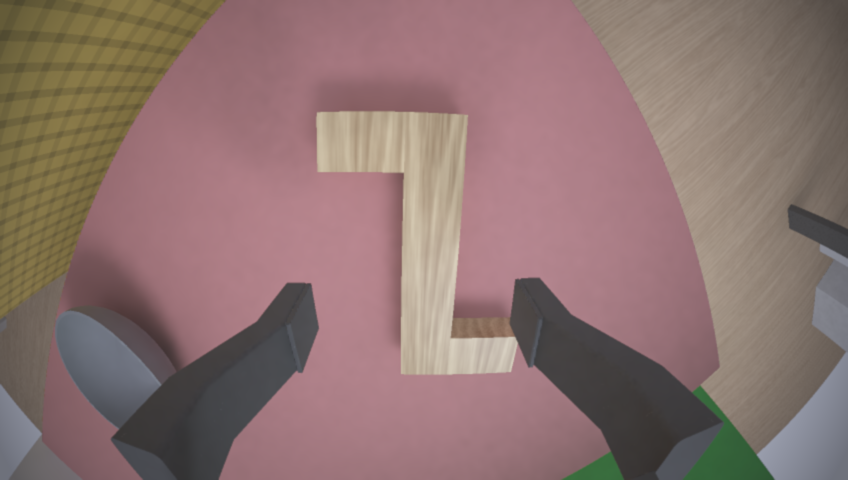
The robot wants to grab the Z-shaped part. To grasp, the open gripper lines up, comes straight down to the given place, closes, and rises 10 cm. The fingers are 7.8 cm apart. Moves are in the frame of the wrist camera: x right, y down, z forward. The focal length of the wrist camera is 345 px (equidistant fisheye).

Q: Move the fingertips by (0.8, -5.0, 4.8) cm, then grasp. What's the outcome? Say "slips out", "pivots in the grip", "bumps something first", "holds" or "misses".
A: holds

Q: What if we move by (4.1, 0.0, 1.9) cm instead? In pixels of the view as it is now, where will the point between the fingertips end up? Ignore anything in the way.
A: (505, 296)

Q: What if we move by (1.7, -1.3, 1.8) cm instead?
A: (453, 268)
